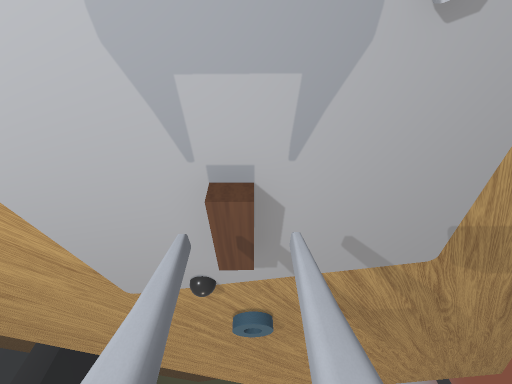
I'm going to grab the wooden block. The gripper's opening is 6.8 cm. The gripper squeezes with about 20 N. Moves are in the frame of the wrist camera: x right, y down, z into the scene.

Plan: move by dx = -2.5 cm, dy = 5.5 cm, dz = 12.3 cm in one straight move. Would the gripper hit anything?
Yes

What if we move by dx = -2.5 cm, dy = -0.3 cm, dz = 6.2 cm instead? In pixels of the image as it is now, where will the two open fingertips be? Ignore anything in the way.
(183, 222) and (254, 221)

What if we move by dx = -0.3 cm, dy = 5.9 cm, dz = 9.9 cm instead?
(213, 272) and (273, 271)

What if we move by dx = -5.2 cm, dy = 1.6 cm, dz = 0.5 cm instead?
(116, 262) and (214, 260)

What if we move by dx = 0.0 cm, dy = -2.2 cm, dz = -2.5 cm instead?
(175, 210) and (297, 208)
